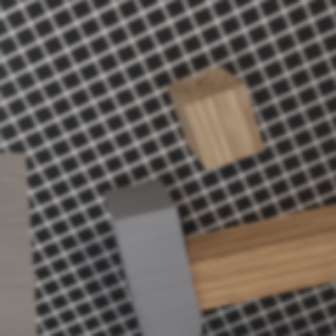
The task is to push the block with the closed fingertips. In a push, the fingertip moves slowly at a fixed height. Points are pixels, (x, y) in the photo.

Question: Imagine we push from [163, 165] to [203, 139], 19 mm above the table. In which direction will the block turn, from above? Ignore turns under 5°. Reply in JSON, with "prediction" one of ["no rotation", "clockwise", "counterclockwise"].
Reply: {"prediction": "counterclockwise"}
